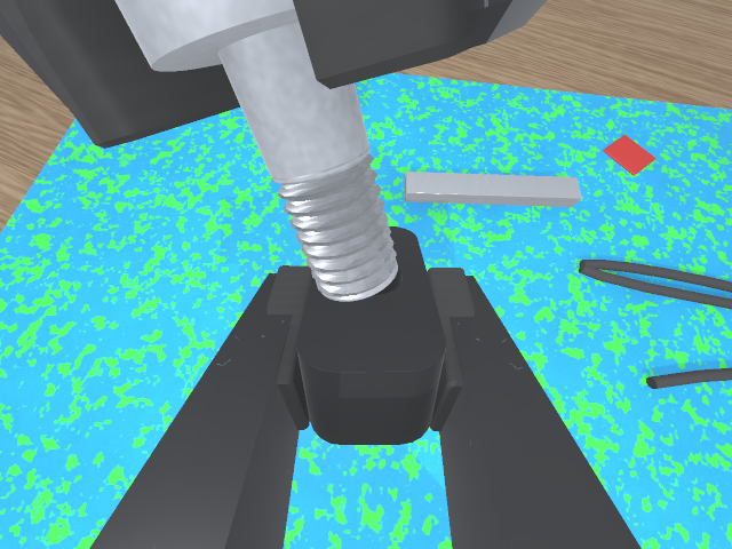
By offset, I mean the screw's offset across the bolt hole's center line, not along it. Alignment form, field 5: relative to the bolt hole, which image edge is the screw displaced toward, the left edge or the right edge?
Left edge

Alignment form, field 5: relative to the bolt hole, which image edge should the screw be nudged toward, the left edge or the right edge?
Right edge

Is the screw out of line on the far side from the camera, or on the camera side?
On the camera side, 16.1 mm.

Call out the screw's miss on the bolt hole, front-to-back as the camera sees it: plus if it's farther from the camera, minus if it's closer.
-16.1 mm

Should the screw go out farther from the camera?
Yes

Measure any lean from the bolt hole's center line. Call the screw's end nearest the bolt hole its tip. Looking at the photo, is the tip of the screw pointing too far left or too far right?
It's pointing too far right.
